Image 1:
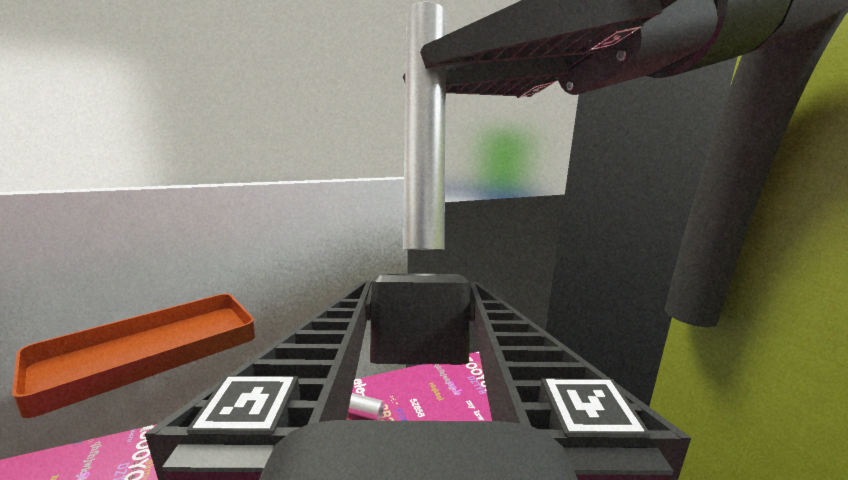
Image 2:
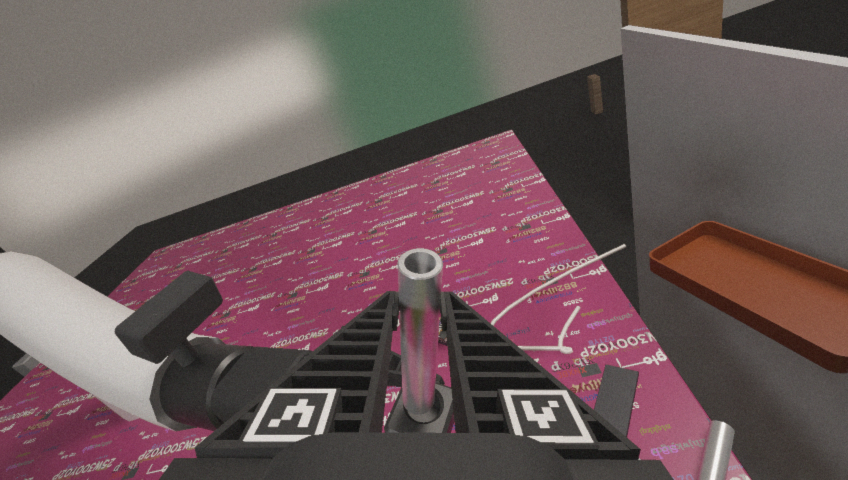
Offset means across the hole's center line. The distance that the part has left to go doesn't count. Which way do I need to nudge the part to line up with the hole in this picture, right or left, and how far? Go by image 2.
Right, 3 mm
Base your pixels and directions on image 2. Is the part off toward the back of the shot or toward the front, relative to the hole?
Toward the front
